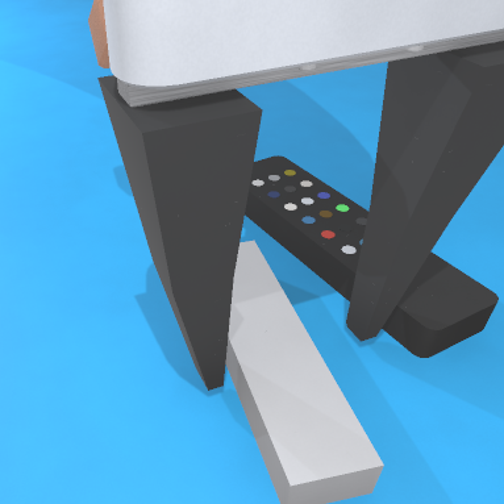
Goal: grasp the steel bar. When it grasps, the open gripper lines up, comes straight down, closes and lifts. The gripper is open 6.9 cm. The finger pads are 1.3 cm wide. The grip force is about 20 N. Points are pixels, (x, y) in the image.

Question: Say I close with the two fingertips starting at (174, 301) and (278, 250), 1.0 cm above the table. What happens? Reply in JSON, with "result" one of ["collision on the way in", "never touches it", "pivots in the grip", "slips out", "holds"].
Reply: {"result": "pivots in the grip"}
